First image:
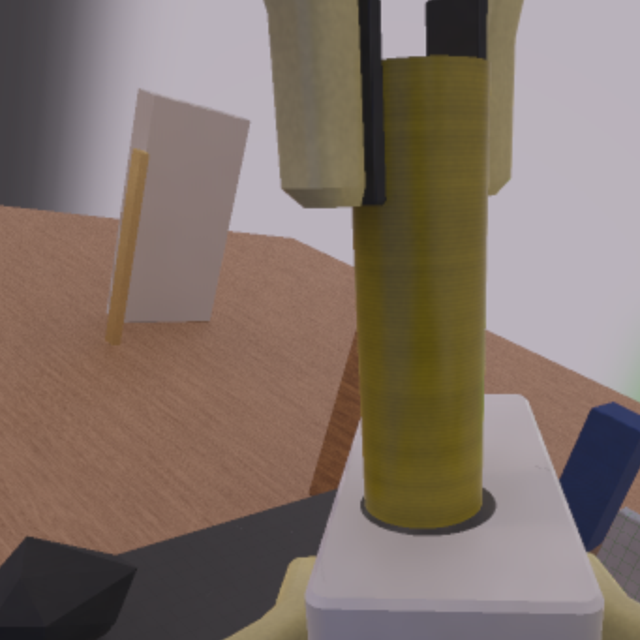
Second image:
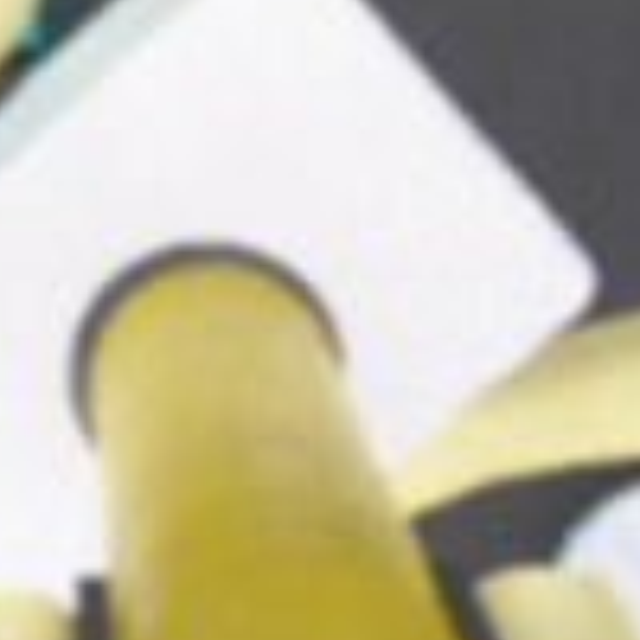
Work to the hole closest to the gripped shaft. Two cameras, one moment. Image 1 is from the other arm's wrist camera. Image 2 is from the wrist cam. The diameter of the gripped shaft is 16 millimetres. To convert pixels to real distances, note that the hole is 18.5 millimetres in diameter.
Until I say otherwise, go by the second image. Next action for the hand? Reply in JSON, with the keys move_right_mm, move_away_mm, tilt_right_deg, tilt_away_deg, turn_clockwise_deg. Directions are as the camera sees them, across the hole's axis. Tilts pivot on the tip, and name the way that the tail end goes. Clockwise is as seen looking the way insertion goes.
{"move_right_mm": -0.3, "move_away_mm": -0.5, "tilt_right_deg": 0, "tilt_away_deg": 0, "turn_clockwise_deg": 0}
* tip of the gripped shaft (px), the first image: [423, 500]
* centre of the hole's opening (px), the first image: [427, 502]
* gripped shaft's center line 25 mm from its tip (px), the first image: [420, 318]
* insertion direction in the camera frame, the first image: [0.03, 0.94, 0.35]
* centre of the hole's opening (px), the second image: [206, 375]
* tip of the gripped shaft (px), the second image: [212, 383]
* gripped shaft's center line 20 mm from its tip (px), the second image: [237, 483]
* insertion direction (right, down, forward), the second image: [0.02, -0.18, 0.98]
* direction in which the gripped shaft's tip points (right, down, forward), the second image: [0.02, -0.18, 0.98]
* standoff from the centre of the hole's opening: 0.4 mm
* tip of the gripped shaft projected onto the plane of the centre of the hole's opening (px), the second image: [212, 381]
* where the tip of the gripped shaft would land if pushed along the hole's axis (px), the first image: [423, 502]
